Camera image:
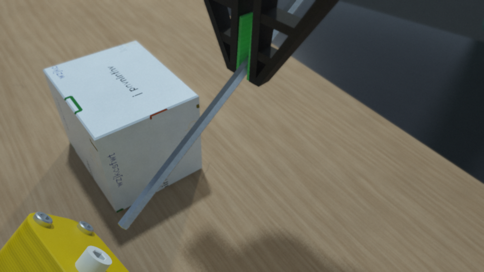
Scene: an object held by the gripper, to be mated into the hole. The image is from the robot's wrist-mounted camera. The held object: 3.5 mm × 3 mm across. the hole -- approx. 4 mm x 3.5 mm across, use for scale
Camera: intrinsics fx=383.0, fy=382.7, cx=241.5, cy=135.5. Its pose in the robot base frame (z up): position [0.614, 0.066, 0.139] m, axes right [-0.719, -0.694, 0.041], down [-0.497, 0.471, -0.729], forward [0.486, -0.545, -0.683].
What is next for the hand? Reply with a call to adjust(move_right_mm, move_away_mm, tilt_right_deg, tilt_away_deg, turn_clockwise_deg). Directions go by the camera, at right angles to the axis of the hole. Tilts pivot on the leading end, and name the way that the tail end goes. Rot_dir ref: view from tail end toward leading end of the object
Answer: adjust(-0.1, -0.2, 0, 0, 0)
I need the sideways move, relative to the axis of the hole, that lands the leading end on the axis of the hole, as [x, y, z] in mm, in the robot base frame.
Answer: [0.0, 0.1, 0.2]
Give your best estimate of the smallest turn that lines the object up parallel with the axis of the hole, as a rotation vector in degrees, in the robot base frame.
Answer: [0, 0, 0]
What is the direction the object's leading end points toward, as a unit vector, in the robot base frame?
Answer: [0.00, 0.83, -0.55]
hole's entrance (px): (99, 255)
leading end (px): (122, 226)
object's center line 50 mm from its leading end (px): (231, 85)
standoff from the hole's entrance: 10 mm
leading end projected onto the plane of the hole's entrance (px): (100, 255)
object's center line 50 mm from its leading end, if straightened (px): (231, 85)
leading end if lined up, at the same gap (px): (121, 226)
